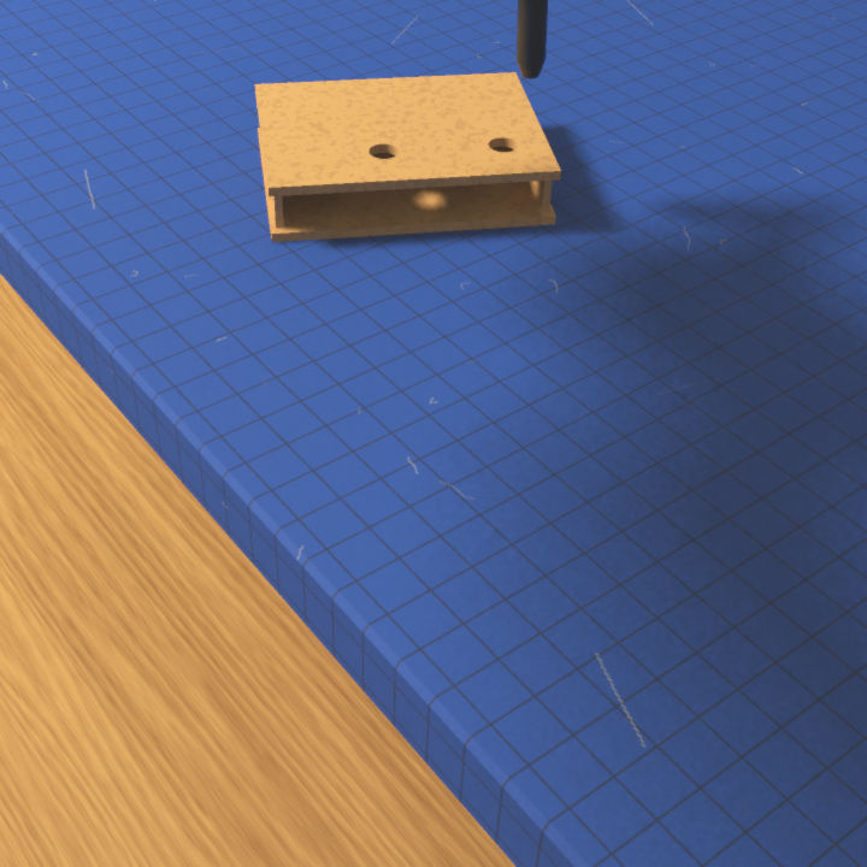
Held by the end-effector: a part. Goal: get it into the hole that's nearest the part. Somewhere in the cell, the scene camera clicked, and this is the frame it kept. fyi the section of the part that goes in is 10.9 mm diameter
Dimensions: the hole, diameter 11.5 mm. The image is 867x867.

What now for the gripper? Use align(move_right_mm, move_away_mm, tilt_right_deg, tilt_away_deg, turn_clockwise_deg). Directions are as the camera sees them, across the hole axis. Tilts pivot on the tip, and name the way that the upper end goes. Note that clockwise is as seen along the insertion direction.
align(-8.2, -1.7, 3, -3, 0)

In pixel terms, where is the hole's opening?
[503, 144]

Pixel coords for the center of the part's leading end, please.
[530, 75]

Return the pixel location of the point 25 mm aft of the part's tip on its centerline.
[532, 9]

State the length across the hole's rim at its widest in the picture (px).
29 px

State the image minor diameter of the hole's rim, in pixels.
14 px

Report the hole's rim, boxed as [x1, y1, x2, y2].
[488, 137, 517, 152]

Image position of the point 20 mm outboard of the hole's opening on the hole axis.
[506, 97]

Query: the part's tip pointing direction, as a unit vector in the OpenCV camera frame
[0.01, 0.78, 0.63]

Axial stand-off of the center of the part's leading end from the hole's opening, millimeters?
28.8 mm

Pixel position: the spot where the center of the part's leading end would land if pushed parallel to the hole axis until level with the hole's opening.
[524, 144]
